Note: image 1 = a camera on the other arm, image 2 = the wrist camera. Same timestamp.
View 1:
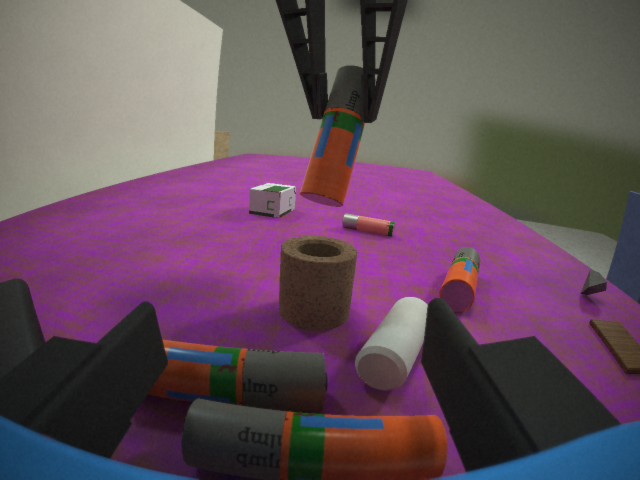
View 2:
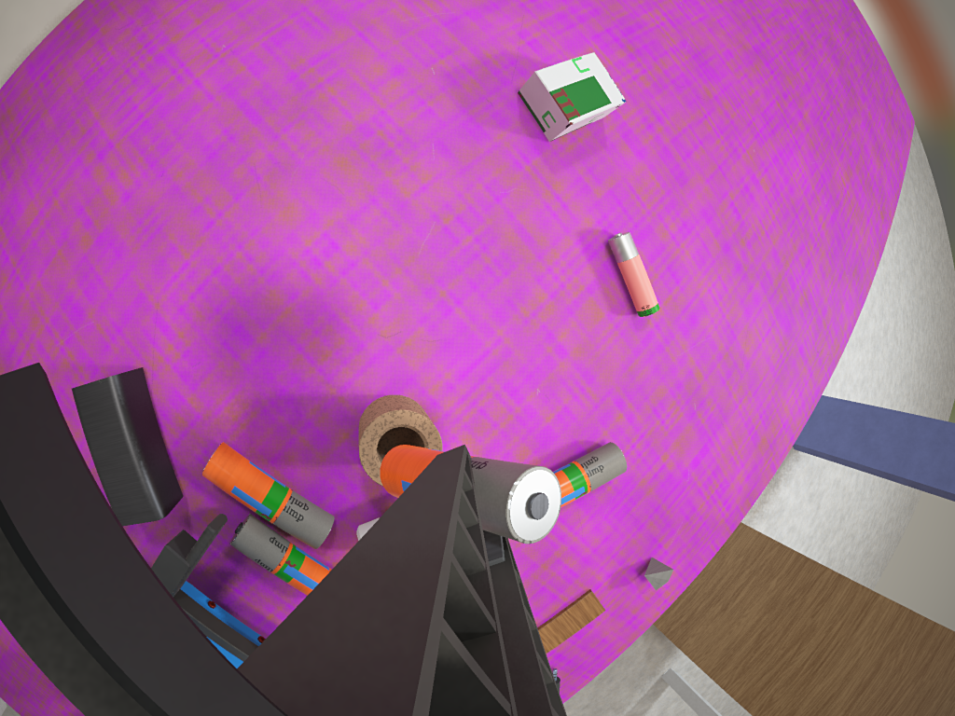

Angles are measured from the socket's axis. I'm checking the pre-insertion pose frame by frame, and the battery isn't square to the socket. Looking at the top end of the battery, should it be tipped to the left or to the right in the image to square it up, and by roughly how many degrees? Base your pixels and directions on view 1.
To the left, about 11°
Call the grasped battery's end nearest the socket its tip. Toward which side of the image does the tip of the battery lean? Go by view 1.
Left
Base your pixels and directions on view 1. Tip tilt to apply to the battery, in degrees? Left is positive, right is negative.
-11°
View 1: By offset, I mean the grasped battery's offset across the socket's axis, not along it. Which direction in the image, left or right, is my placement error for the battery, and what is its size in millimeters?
Left, 1.0 mm
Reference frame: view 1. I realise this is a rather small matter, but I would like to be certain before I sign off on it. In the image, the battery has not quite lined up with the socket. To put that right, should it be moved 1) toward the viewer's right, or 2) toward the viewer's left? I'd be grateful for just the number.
1
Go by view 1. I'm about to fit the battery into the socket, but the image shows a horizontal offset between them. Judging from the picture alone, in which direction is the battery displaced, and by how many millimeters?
Left, 1.0 mm.
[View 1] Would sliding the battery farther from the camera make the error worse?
No
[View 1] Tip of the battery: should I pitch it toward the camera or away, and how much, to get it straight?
Away, 23°
